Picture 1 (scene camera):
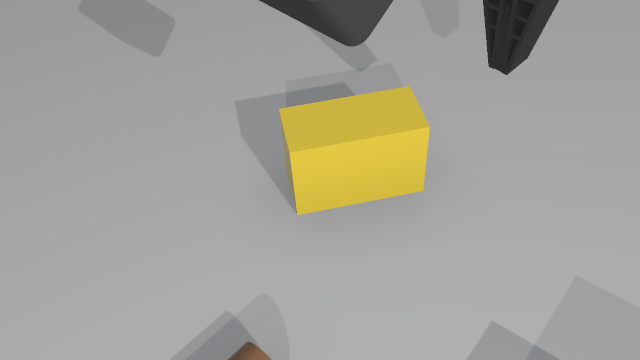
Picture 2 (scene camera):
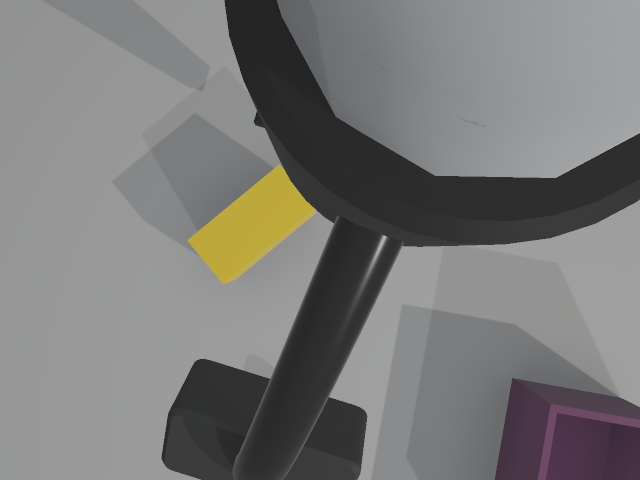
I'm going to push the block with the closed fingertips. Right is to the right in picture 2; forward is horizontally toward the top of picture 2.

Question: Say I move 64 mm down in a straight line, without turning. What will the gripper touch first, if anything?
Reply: Nothing
